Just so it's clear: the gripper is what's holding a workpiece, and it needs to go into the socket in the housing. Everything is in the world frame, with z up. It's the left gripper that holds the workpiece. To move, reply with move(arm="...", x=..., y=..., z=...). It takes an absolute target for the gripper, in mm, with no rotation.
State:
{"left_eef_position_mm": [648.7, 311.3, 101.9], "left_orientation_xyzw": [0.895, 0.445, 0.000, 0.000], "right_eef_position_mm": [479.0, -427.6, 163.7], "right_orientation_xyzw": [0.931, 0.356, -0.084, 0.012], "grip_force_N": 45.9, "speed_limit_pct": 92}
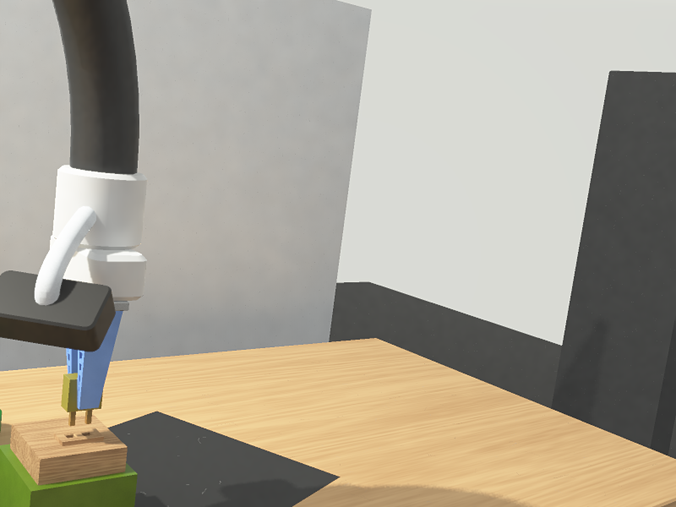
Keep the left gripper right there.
move(arm="left", x=648.7, y=311.3, z=101.9)
